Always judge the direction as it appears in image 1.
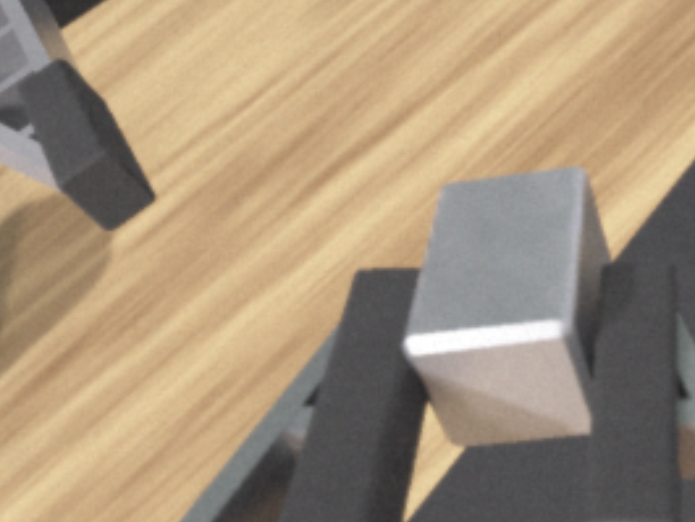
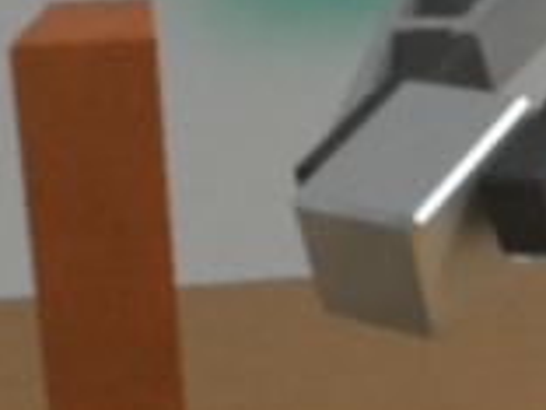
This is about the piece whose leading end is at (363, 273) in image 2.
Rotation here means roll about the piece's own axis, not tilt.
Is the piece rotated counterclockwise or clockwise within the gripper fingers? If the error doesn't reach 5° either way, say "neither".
Counterclockwise
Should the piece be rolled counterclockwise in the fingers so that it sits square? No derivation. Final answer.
No
